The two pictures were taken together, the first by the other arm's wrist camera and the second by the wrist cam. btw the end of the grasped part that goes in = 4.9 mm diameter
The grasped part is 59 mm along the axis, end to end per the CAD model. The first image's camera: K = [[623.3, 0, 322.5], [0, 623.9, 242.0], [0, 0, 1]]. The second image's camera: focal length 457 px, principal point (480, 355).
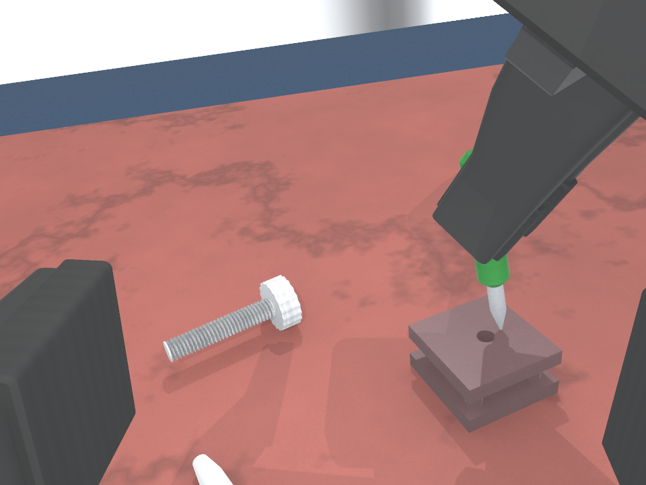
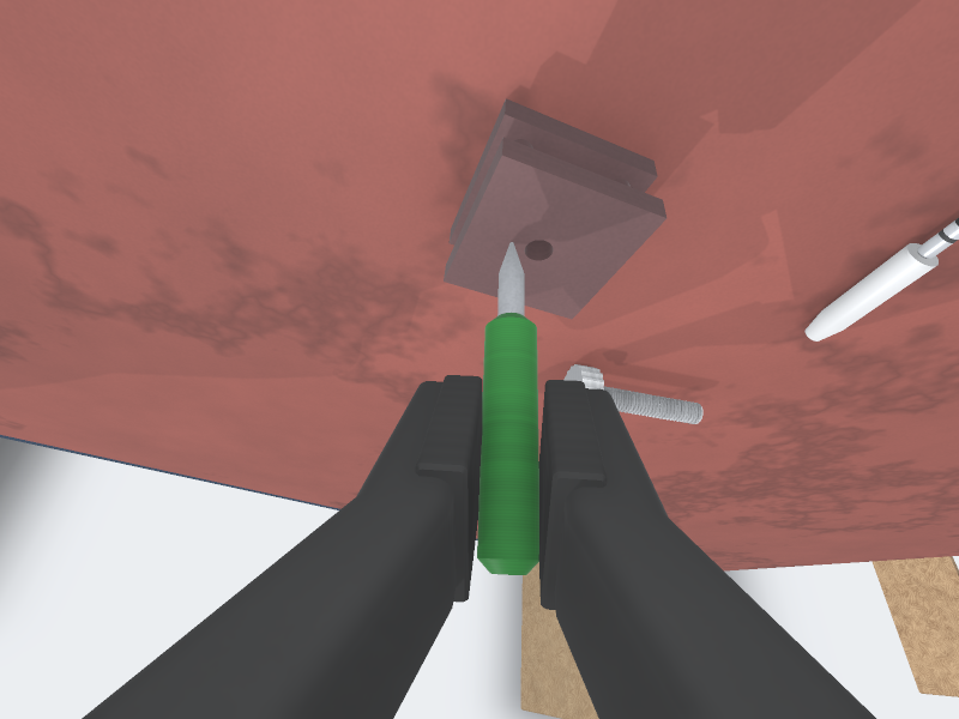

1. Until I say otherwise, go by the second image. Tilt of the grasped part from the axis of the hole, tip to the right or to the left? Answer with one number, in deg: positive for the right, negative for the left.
-1
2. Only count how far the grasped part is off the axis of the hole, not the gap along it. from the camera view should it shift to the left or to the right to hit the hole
to the right
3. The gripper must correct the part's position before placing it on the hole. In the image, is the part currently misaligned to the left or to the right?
To the left
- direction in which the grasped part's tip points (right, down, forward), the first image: [0.24, 0.88, 0.42]
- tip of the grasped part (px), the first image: (501, 329)
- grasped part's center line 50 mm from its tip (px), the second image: (509, 509)
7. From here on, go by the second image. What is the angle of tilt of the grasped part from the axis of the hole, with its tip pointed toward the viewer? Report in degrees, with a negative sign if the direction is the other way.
9
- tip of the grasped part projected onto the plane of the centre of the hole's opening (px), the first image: (501, 329)
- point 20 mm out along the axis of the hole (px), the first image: (487, 283)
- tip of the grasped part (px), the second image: (511, 243)
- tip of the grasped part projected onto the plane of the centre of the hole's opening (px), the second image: (511, 242)
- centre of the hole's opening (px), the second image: (538, 250)
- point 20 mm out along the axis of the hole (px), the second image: (539, 331)
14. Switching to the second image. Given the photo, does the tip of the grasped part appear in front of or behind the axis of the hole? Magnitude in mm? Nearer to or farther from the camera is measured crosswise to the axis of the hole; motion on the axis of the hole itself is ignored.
in front, 2 mm
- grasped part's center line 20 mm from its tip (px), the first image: (493, 274)
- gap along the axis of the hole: 0 mm
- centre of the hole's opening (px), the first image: (485, 336)
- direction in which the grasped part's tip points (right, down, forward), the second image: [0.04, -0.92, 0.40]
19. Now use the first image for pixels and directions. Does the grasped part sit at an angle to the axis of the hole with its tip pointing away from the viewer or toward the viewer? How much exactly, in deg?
toward, 3 degrees
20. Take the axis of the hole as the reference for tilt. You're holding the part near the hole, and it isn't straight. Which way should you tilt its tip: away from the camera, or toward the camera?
away
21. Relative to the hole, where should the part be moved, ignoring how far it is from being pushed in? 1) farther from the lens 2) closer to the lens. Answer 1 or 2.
2
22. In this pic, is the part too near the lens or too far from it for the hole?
Too far
